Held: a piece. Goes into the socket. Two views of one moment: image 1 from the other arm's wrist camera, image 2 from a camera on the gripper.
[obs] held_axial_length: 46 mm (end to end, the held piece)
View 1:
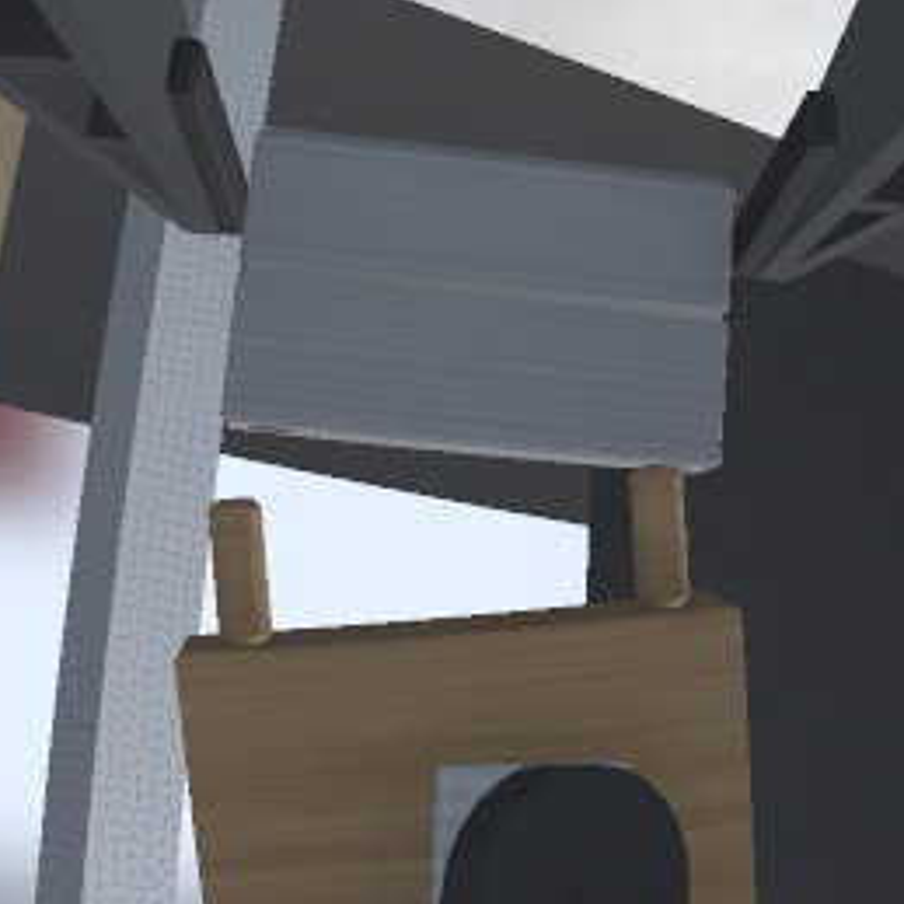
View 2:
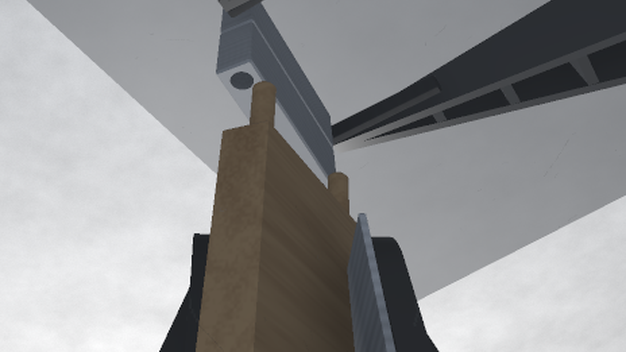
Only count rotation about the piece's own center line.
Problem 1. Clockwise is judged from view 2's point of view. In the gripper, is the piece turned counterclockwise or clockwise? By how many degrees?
31° counterclockwise
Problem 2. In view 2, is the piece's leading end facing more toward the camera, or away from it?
away
